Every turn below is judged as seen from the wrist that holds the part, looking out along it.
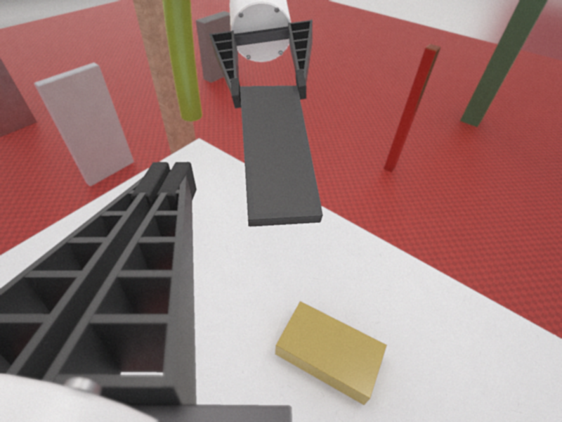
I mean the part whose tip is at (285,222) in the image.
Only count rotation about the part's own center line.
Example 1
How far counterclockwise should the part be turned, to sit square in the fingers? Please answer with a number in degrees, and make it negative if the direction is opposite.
-8
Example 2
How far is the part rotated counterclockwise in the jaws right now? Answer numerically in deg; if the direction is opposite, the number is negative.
8
